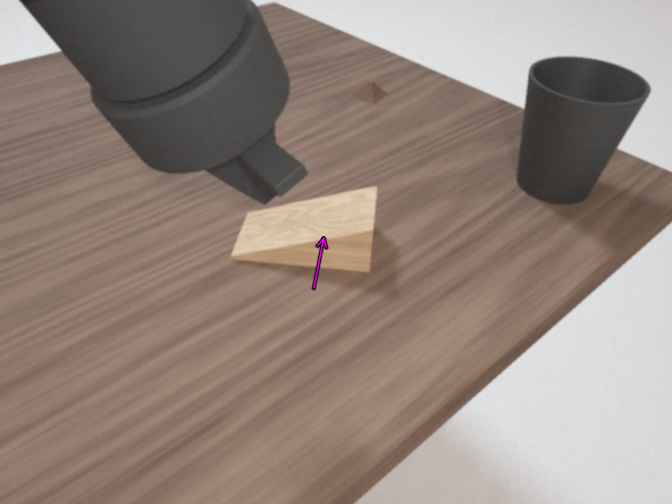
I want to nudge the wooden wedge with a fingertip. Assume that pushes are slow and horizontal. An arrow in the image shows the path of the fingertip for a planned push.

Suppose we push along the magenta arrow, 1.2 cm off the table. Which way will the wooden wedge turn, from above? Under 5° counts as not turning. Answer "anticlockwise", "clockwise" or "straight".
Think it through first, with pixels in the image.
The push goes from (313, 288) to (323, 238).
In the image, it goes mostly up.
The center of mass is at (324, 230).
The push's line passes through the center of mass.
Pushing up, through the center of mass, slides it with almost no turn.
Answer: straight
